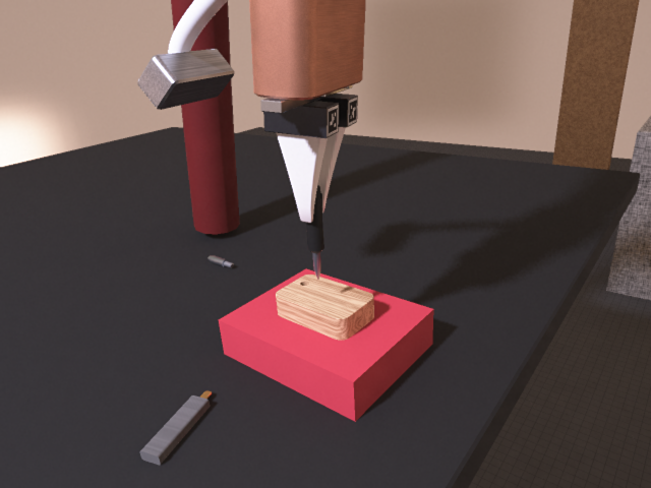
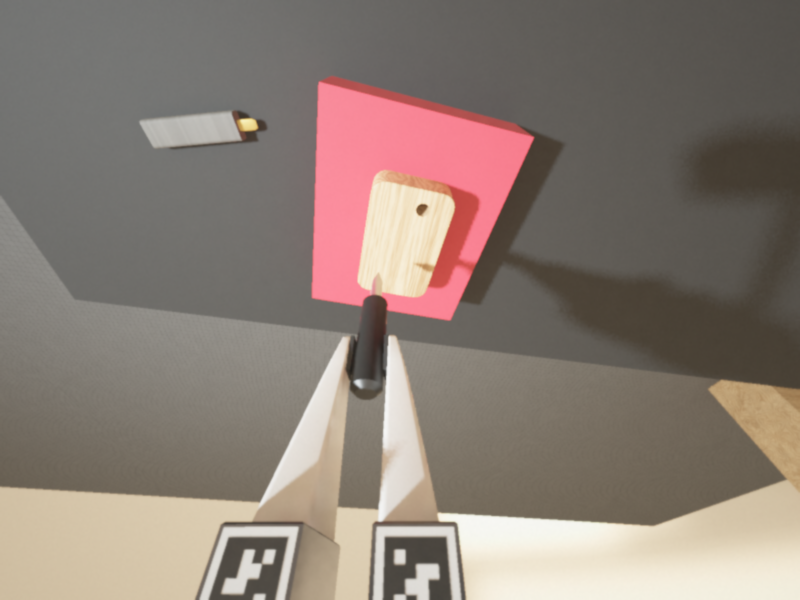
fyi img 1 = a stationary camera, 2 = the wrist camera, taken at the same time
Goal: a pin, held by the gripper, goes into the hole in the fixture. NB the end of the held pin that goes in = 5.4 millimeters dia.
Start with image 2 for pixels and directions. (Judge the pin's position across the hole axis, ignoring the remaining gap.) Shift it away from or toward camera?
Toward
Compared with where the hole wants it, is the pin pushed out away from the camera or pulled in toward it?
Pushed out
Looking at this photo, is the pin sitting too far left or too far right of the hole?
It's sitting too far left.
